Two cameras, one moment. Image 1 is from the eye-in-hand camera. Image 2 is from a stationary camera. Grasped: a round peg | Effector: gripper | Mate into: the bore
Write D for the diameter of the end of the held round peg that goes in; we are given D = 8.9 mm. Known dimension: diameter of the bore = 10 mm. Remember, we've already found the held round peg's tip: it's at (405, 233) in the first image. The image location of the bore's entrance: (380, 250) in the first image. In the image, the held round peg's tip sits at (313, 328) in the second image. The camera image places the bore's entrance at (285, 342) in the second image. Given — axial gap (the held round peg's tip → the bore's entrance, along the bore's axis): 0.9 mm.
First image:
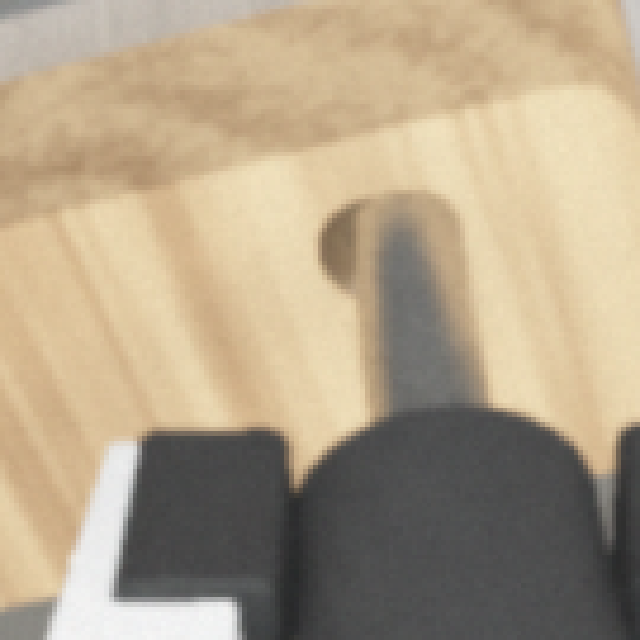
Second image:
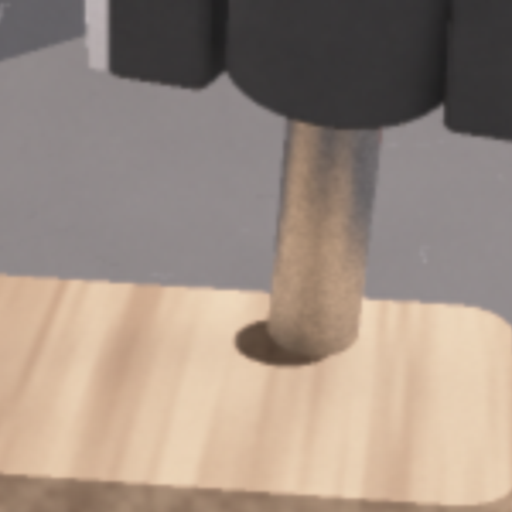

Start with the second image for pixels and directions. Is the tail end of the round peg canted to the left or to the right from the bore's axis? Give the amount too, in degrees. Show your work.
Tip at (313, 328)
30 mm back along its center line: (341, 58)
If it were straight, that would be at (325, 36)
The difference has a component of 16.2 px to the right
At about 11.08 px/mm, that's 16.2 / 11.08 = 1.5 mm
Its tail end leans asin(1.5 / 30) = 3° that way, so its tip points to the left
Final answer: 3 deg right
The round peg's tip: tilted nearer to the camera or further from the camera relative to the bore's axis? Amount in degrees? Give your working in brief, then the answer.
Tip at (313, 328)
30 mm back along its center line: (341, 58)
If it were straight, that would be at (325, 36)
The difference has a component of 17.2 px nearer to the camera
At about 3.76 px/mm, that's 17.2 / 3.76 = 4.6 mm
Its tail end leans asin(4.6 / 30) = 9° that way, so its tip points further from the camera
Final answer: 9 deg further
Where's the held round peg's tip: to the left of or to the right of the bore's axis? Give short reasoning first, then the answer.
Tip at (313, 328), bore at (285, 342)
Gap along the axis ≈ 0.9 mm
Pushed straight in, it lands at (312, 336)
Its miss has a component of 27.2 px to the right
Scale that way ≈ 10.33 px/mm
Offset = 27.2 / 10.33 = 2.6 mm
Final answer: Right
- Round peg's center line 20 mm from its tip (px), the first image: (430, 417)
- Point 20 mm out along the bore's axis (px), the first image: (374, 408)
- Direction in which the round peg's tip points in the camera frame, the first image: [-0.12, -0.68, 0.73]
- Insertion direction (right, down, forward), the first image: [-0.02, -0.58, 0.81]
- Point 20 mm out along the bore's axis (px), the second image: (292, 150)
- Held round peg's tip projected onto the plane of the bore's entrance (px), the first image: (405, 227)
